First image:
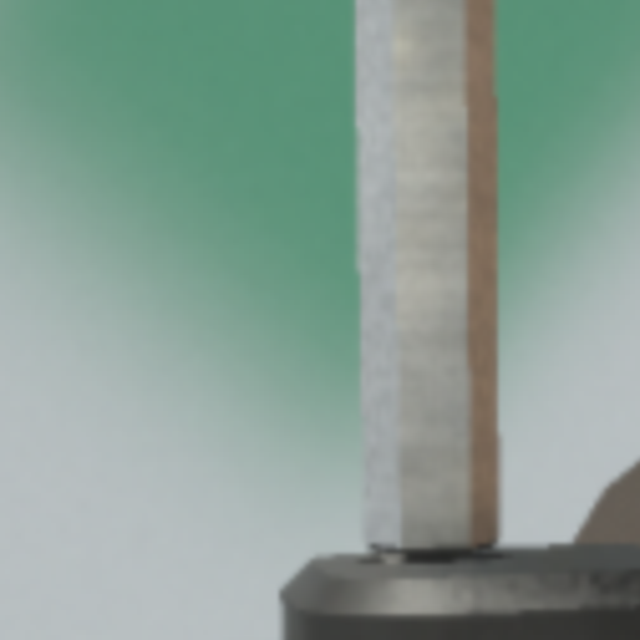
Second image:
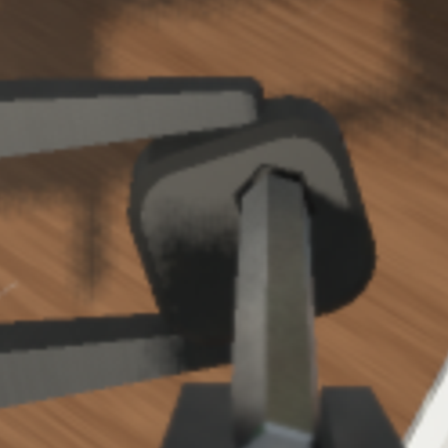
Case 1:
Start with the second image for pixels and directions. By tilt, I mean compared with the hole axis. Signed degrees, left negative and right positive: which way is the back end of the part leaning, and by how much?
-2°
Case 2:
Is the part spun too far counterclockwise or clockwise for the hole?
Clockwise
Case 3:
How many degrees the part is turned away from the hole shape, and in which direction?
5° clockwise
